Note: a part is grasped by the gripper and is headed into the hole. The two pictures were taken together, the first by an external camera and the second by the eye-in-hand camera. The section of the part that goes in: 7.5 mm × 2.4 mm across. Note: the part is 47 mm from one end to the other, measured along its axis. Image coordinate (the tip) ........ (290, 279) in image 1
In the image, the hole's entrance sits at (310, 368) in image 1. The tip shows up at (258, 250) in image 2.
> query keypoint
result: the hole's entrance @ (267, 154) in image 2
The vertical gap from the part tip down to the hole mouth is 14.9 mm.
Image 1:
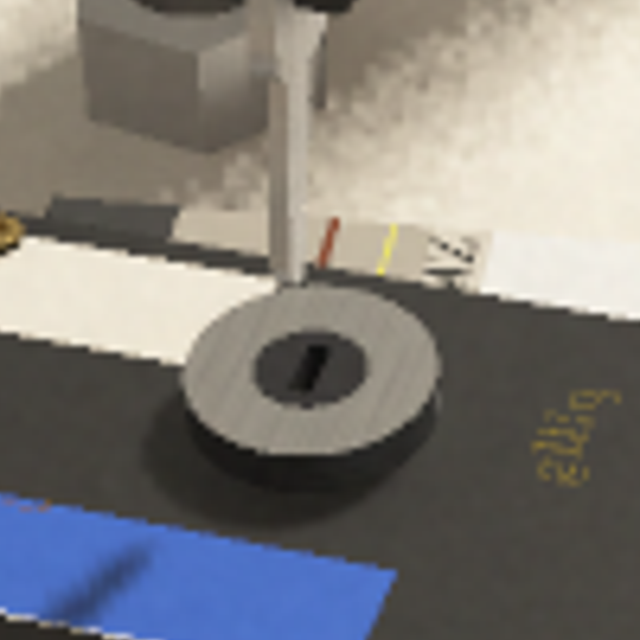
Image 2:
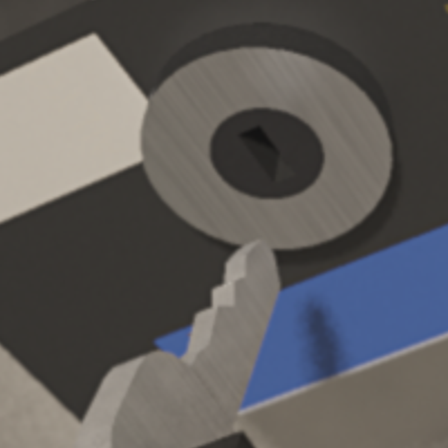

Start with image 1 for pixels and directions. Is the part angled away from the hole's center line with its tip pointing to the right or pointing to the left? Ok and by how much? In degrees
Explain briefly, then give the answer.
Tip at (290, 279)
30 mm back along its center line: (290, 42)
If it were straight, that would be at (272, 66)
The difference has a component of 19.7 px to the right
At about 9.05 px/mm, that's 19.7 / 9.05 = 2.2 mm
Its rear end leans asin(2.2 / 30) = 4° that way, so its tip points to the left
Answer: left, 4°
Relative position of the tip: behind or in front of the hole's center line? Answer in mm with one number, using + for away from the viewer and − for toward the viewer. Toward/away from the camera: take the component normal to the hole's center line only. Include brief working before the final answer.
Image 1: tip at (290, 279), hole at (310, 368)
Image 2: tip at (258, 250), hole at (267, 154)
Let g be the gap along the axis, d the offset away from image 1's camera, and s the offset to the right in image 1
s ≈ -1.4 mm
In image 1 it looks 10.2 mm out along the axis: 0.76 g + 0.65 d = 10.2
In image 2 it looks 10.5 mm out along the axis: 0.6 g - 0.38 d - 0.71 s = 10.5
Solving: g = 14.8 mm, d = -1.6 mm
Answer: -1.6
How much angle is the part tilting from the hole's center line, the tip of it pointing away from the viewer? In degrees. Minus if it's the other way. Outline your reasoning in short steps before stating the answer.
Tip at (290, 279)
30 mm back along its center line: (290, 42)
If it were straight, that would be at (272, 66)
The difference has a component of 25.2 px away from the viewer
At about 5.46 px/mm, that's 25.2 / 5.46 = 4.6 mm
Its rear end leans asin(4.6 / 30) = 9° that way, so its tip points toward the viewer
Answer: -9
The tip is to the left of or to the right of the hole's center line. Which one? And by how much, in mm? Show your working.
Tip at (290, 279), hole at (310, 368)
Gap along the axis ≈ 14.9 mm
Pushed straight in, it lands at (299, 380)
Its miss has a component of 11.7 px to the left
Scale that way ≈ 8.7 px/mm
Offset = 11.7 / 8.7 = 1.3 mm
Answer: left, 1.3 mm
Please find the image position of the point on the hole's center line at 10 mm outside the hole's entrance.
(304, 301)
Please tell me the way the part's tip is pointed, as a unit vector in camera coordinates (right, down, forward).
[0.01, 0.93, 0.36]
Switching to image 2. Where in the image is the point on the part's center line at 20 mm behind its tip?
(218, 357)
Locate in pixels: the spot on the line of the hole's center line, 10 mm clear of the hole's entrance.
(257, 206)
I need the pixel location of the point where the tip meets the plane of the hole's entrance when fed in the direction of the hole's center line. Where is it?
(273, 169)
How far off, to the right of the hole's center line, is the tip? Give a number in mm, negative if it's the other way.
1.0
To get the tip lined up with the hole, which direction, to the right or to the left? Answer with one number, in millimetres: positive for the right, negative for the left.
-1.0
